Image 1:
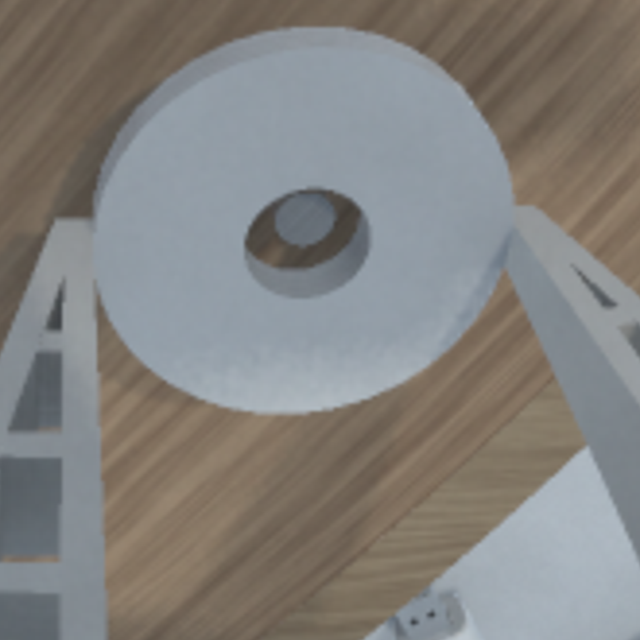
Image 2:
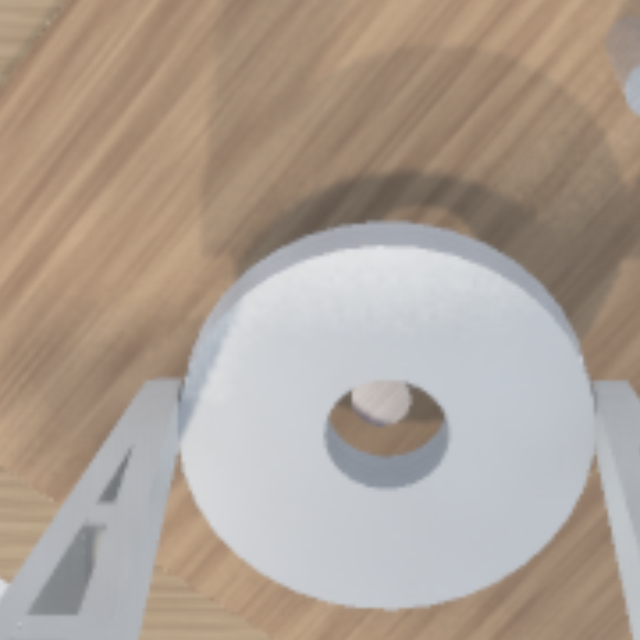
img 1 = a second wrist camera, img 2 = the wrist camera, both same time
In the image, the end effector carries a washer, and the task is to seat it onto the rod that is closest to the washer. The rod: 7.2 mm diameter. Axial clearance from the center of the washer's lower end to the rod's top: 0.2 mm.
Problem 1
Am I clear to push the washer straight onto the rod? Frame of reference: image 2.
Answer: Yes. It's lined up and straight, so guide it straight on.
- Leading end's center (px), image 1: (299, 217)
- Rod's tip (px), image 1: (305, 219)
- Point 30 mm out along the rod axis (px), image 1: (352, 367)
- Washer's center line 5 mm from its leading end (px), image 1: (306, 238)
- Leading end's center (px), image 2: (387, 404)
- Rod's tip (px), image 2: (380, 400)
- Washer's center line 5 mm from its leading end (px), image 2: (387, 428)
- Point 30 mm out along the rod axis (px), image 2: (378, 567)
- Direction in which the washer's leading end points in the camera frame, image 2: [-0.01, -0.29, 0.96]
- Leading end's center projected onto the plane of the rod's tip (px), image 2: (387, 403)
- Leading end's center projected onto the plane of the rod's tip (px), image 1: (299, 216)
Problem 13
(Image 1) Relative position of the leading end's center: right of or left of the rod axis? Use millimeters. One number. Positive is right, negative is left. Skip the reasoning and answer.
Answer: -1
